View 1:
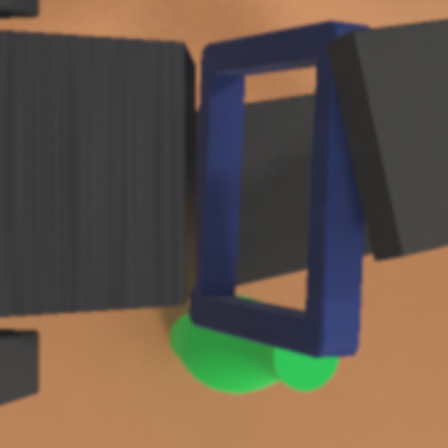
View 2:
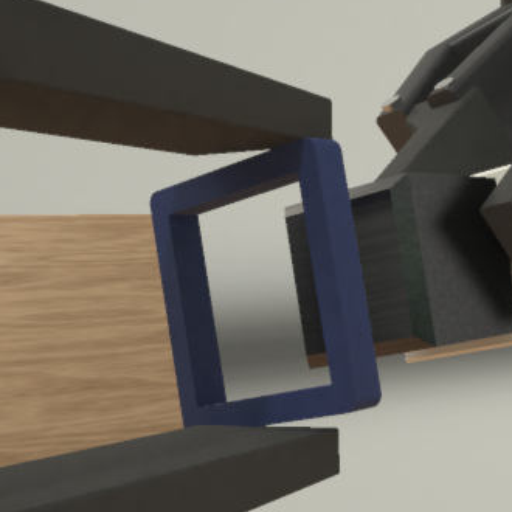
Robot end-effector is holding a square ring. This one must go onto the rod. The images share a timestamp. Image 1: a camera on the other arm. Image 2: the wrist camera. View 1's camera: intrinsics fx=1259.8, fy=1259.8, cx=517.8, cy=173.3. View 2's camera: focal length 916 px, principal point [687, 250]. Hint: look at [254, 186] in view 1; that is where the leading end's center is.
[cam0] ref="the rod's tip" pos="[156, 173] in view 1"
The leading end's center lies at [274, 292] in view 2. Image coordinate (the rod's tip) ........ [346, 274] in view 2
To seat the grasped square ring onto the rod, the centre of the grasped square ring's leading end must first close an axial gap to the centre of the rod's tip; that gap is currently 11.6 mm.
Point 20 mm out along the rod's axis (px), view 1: [329, 173]
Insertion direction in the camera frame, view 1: [-0.80, 0.00, -0.60]
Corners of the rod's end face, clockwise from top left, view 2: [284, 217], [389, 188], [413, 336], [306, 356]
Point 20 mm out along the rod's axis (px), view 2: [223, 283]
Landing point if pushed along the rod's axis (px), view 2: [341, 286]
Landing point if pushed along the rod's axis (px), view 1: [151, 186]
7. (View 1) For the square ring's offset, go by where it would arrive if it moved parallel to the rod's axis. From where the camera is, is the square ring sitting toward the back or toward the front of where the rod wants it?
back
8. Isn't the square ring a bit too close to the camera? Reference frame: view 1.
No
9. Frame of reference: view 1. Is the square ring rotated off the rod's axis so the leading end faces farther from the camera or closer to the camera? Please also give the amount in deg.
0°
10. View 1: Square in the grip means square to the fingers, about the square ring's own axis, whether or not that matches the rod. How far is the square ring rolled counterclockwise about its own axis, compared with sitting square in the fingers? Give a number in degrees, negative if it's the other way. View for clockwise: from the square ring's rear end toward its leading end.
8
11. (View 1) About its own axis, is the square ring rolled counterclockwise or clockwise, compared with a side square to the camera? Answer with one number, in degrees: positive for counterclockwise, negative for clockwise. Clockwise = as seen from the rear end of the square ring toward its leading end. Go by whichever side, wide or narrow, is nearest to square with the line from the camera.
0
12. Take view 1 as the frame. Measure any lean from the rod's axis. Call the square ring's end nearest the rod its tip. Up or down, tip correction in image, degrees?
Down 3°
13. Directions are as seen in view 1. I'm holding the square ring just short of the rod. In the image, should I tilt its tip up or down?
Down
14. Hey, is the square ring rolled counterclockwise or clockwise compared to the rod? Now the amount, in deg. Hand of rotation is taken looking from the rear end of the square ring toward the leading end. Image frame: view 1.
0°
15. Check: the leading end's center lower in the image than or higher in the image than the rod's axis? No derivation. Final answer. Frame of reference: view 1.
Lower
